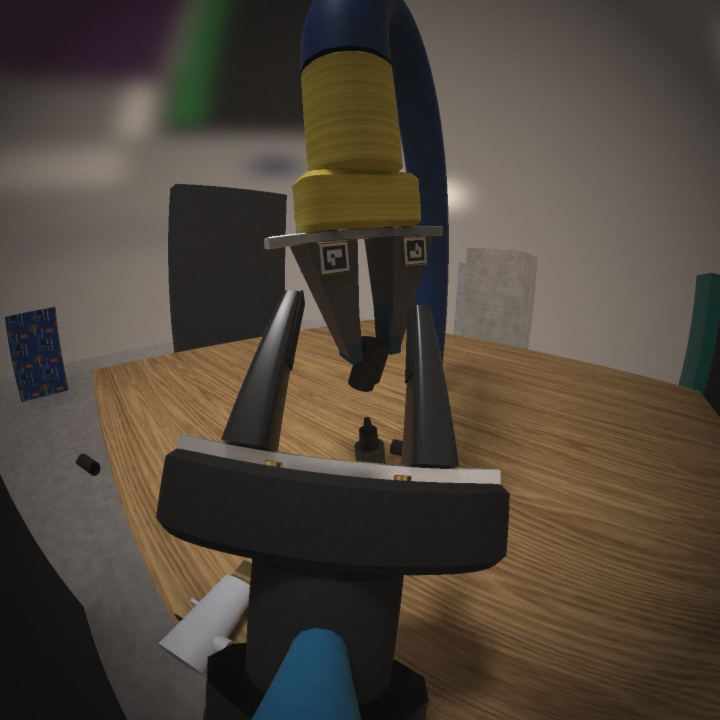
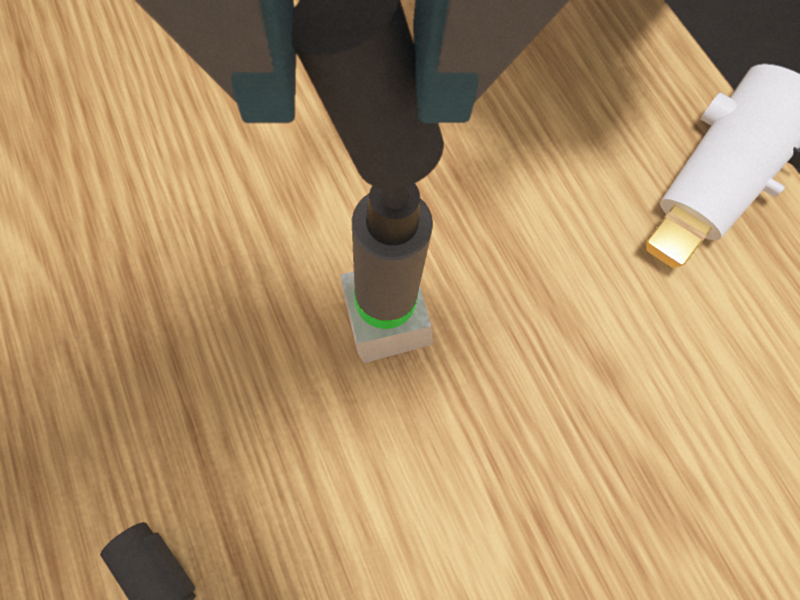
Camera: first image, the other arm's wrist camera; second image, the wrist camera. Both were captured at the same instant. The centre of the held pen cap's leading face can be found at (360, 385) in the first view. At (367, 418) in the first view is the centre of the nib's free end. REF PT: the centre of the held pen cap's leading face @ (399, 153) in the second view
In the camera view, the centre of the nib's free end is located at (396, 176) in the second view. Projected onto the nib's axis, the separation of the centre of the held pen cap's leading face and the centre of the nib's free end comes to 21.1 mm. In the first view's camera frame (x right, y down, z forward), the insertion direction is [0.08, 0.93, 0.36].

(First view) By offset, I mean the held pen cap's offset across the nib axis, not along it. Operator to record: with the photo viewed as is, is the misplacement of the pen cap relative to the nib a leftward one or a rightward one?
Leftward

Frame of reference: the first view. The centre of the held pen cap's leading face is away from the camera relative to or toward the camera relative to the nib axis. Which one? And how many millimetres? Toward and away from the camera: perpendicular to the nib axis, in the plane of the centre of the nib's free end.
7.2 mm away

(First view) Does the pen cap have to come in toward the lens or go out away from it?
in

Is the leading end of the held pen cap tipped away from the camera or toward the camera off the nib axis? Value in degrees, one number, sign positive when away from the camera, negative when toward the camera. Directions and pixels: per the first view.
1

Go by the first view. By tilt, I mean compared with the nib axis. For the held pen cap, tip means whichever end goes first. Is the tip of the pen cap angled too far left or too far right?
Too far left
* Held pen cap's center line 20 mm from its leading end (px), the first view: (369, 357)
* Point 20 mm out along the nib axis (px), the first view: (364, 391)
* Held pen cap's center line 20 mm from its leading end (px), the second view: (366, 71)
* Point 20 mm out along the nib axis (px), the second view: (401, 122)
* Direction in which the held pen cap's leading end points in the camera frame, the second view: [0.27, 0.45, 0.85]
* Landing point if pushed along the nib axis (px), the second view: (394, 207)
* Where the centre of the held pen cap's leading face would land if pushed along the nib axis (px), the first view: (362, 413)

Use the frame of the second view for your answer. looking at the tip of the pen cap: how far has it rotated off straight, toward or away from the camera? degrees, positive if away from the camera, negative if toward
-7°

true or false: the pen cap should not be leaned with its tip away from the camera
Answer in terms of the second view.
false
